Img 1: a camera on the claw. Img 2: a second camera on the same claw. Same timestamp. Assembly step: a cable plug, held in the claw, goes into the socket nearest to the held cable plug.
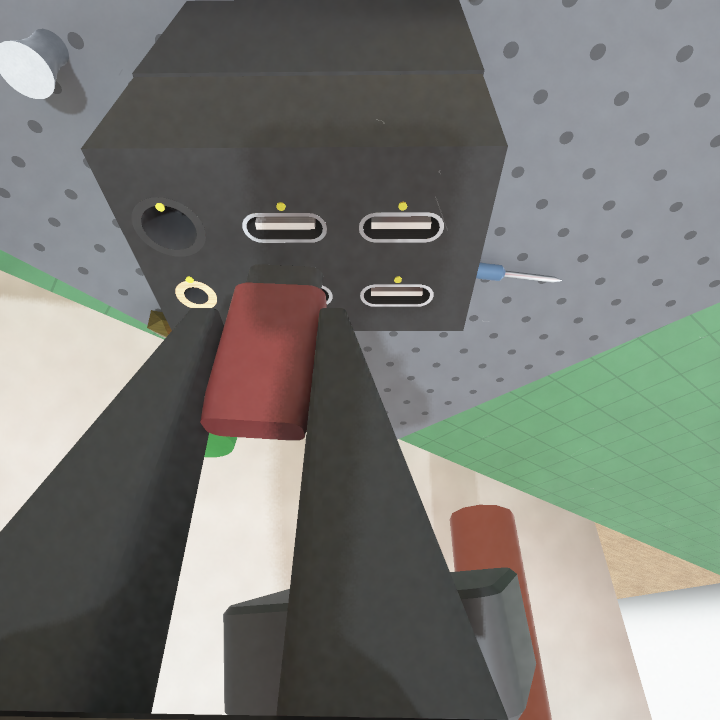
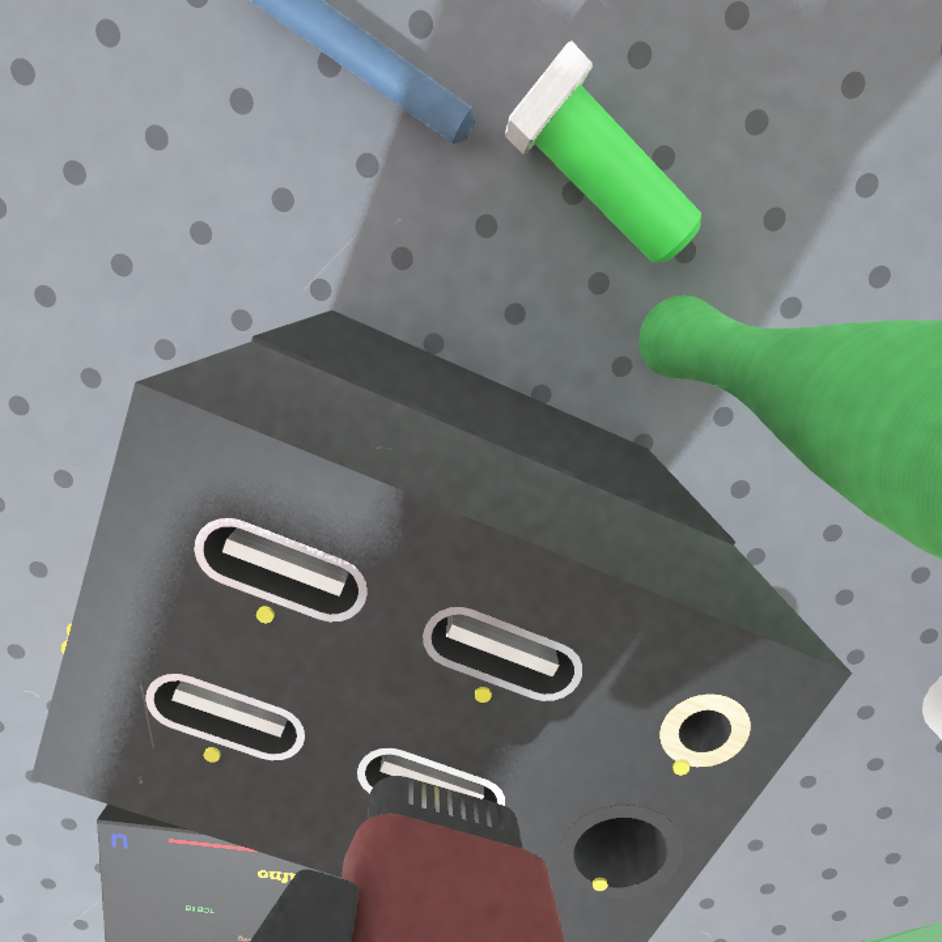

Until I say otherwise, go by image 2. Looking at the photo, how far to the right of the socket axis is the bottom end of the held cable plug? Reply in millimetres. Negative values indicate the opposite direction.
1.7

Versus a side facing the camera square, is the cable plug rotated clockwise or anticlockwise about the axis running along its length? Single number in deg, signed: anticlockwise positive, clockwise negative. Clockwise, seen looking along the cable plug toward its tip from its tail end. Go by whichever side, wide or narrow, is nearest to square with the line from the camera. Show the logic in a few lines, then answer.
Across its tip, its midline runs from (371, 789) to (513, 829)
Square to the camera, that would run from (366, 818) to (520, 802)
So it's rolled about 26° clockwise
=> -26

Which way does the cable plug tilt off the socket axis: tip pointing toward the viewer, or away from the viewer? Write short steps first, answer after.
If it were straight, the cable plug would be seen about 48° from end-on
It's seen about 44° from end-on
Its tail end leans 48 - 44 = 4° toward the viewer, so its tip points away from the viewer
=> Away

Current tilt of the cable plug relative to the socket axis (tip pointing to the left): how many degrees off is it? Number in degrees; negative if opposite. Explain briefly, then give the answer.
Tip at (444, 810)
10 mm back along its center line: (449, 891)
If it were straight, that would be at (439, 896)
The difference has a component of 9.2 px to the right
At about 10.24 px/mm, that's 9.2 / 10.24 = 0.9 mm
Its tail end leans asin(0.9 / 10) = 5° that way, so its tip points to the left
=> 5

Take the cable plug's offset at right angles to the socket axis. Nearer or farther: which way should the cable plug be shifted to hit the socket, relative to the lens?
Farther

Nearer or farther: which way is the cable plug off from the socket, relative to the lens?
Nearer
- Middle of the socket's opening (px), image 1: (284, 228)
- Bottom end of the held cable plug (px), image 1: (286, 273)
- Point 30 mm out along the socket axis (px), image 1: (267, 321)
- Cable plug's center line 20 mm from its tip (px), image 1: (271, 343)
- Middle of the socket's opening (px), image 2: (431, 788)
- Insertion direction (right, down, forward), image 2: [0.00, -0.32, 0.95]
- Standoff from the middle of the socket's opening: 8.8 mm
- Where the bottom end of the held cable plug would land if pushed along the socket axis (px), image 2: (447, 751)
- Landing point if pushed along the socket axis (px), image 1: (290, 249)
